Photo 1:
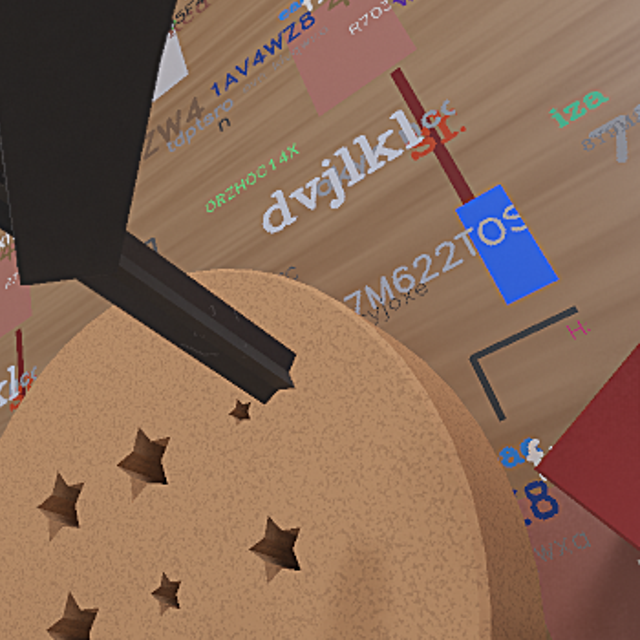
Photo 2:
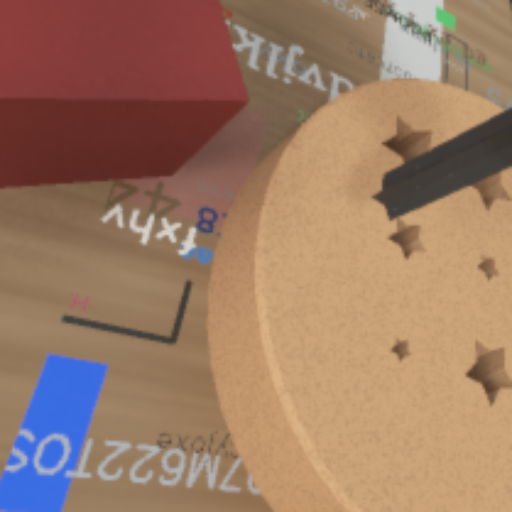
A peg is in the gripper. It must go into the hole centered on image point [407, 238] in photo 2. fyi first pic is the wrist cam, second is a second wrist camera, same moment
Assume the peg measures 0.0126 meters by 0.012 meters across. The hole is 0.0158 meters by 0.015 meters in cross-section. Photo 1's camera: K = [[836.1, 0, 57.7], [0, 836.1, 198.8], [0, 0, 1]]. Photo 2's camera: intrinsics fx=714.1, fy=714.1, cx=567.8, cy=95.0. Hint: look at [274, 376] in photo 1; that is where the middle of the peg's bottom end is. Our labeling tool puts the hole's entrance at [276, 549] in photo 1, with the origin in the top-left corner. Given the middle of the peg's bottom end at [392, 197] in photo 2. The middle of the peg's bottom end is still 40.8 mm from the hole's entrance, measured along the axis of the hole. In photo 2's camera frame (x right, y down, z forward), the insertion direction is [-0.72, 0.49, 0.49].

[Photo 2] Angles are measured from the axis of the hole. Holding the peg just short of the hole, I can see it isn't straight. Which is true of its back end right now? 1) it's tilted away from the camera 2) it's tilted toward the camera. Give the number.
2

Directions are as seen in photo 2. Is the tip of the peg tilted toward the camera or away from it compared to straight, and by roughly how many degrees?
Away from the camera, 5.8°

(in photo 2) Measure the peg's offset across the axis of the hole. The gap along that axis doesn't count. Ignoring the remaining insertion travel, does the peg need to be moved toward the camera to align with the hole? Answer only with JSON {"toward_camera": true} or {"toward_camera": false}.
{"toward_camera": false}

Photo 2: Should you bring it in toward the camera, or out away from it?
Out away from it

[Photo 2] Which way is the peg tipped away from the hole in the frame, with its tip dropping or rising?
rising

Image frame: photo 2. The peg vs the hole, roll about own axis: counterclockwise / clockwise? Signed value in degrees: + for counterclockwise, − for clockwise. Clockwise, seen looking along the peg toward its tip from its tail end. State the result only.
1.8

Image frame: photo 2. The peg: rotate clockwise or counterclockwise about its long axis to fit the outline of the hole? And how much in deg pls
clockwise, 1.8°
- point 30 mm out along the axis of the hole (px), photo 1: [199, 523]
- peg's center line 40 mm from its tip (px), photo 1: [144, 285]
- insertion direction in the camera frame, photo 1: [0.72, 0.42, 0.55]
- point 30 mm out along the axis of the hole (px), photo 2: [466, 200]
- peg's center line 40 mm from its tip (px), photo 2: [496, 147]
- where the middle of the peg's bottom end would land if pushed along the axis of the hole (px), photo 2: [308, 256]
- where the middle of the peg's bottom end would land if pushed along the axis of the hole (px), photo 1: [373, 428]
